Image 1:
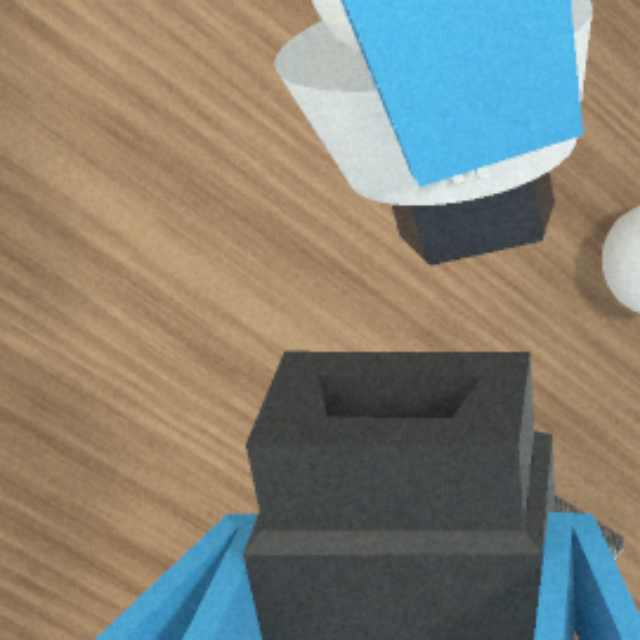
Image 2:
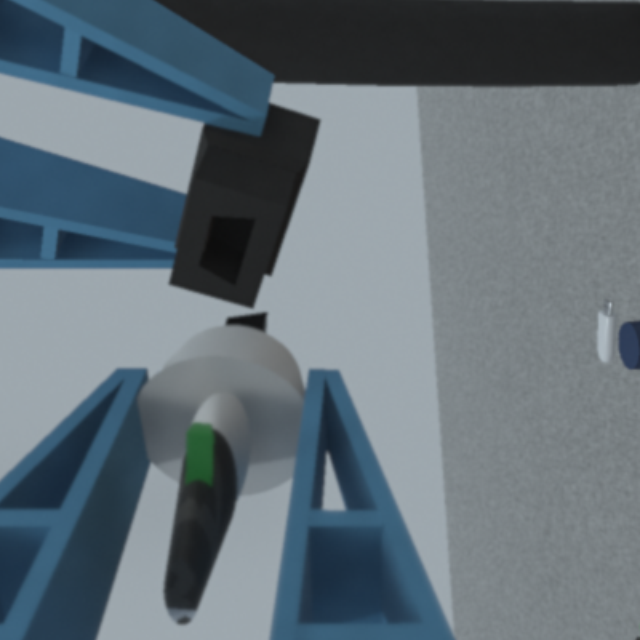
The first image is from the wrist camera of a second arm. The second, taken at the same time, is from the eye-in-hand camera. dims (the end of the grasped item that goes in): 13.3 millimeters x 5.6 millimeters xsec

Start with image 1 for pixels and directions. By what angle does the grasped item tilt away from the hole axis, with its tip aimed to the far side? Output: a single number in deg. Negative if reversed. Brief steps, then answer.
Tip at (482, 239)
10 mm back along its center line: (456, 125)
If it were straight, that would be at (474, 124)
The difference has a component of 1.4 px to the far side
At about 5.11 px/mm, that's 1.4 / 5.11 = 0.3 mm
Its rear end leans asin(0.3 / 10) = 2° that way, so its tip points to the near side
So: -2

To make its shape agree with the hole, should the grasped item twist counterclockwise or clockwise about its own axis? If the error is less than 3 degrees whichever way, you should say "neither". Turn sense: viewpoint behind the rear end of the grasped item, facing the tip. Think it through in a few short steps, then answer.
Across its tip, its midline runs from (409, 255) to (555, 223)
Matched to the hole, that would run from (409, 248) to (556, 230)
So it's rolled about 12° counterclockwise
So: clockwise

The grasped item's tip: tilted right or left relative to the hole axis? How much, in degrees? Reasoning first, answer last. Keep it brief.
Tip at (482, 239)
10 mm back along its center line: (456, 125)
If it were straight, that would be at (474, 124)
The difference has a component of 17.9 px left
At about 12.96 px/mm, that's 17.9 / 12.96 = 1.4 mm
Its rear end leans asin(1.4 / 10) = 8° that way, so its tip points right
So: right, 8 degrees

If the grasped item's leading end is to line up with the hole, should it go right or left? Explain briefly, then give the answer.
Tip at (482, 239), hole at (395, 395)
Gap along the axis ≈ 10.8 mm
Pushed straight in, it lands at (490, 349)
Its miss has a component of 99.2 px right
Scale that way ≈ 11.99 px/mm
Offset = 99.2 / 11.99 = 8.3 mm
So: left

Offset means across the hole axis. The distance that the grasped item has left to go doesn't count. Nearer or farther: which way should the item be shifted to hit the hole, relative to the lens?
Nearer

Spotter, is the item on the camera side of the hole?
No
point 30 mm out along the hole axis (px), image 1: (351, 39)
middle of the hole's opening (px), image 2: (225, 247)
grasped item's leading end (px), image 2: (246, 344)
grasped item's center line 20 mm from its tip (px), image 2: (220, 443)
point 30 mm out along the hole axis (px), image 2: (171, 403)
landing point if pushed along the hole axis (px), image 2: (260, 294)
